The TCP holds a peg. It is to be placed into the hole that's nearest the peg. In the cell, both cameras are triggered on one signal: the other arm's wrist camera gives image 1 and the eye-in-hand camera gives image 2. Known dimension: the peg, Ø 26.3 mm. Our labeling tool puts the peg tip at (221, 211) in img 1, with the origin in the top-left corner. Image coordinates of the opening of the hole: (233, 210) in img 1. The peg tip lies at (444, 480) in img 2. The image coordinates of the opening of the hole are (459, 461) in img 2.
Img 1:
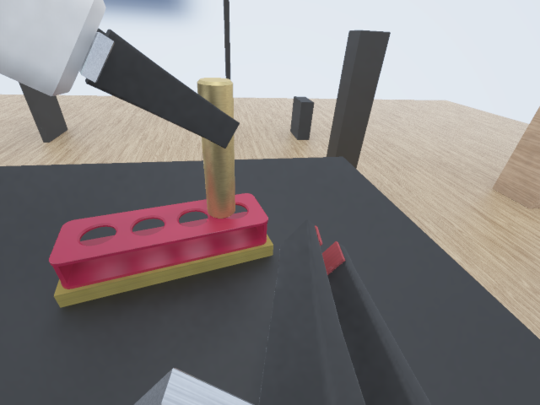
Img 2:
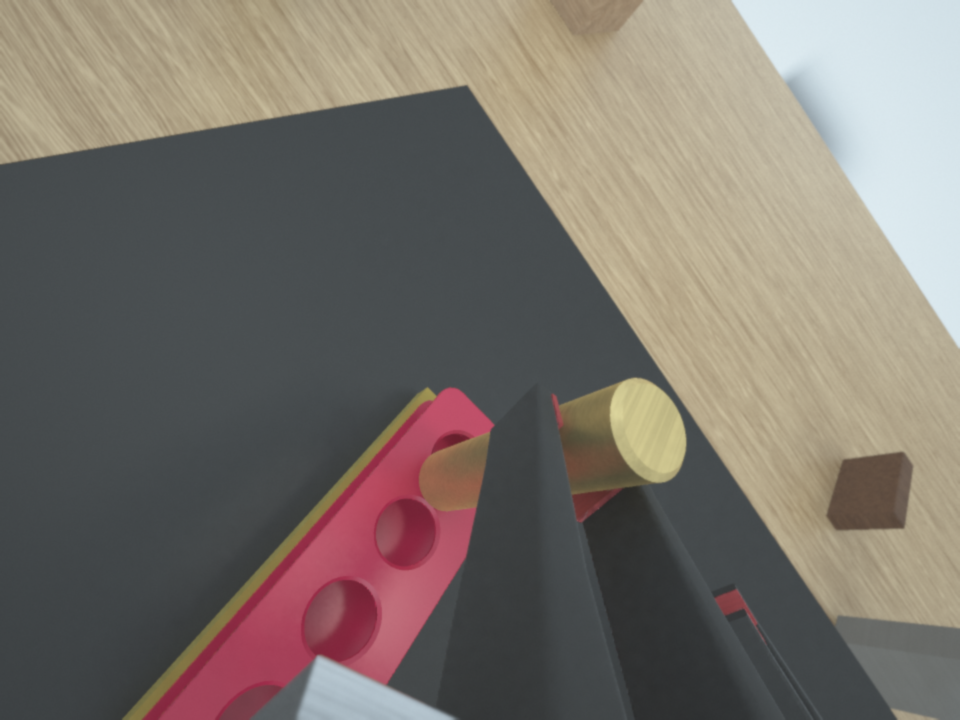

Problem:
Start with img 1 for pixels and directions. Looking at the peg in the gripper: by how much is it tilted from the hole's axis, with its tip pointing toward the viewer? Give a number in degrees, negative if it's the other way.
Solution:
0

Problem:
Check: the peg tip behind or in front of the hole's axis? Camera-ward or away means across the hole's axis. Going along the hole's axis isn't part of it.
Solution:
In front

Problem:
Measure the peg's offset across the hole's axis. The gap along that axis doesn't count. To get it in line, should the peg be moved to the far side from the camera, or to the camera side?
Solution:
To the far side from the camera, 2 mm.
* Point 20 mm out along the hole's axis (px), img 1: (233, 192)
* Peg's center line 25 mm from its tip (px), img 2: (471, 473)
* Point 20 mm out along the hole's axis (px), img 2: (481, 454)
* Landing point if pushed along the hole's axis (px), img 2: (444, 480)
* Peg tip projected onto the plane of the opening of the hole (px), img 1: (221, 211)
